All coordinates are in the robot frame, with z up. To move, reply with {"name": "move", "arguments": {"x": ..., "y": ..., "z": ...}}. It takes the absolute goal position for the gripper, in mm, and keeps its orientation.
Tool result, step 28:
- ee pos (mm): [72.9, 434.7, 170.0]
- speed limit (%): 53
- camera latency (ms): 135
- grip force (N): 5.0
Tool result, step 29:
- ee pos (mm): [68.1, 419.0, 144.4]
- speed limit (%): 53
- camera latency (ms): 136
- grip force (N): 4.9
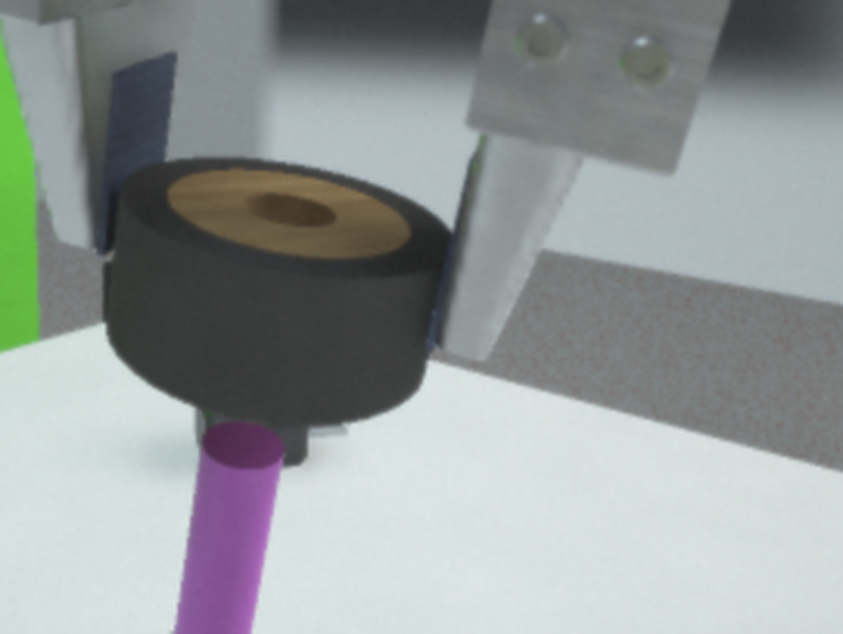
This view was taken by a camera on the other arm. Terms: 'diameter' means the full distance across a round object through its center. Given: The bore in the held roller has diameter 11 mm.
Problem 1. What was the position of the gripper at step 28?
[72.9, 434.7, 170.0]

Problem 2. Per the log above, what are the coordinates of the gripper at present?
[68.1, 419.0, 144.4]
